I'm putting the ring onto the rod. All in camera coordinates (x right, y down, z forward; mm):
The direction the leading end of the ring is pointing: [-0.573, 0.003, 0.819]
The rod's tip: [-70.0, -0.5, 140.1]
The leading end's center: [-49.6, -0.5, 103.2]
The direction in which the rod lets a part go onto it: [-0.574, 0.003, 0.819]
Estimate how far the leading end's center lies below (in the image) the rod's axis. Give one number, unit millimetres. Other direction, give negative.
0
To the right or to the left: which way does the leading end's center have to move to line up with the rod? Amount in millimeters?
5 mm right
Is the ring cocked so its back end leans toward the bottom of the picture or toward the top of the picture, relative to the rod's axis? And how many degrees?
0°
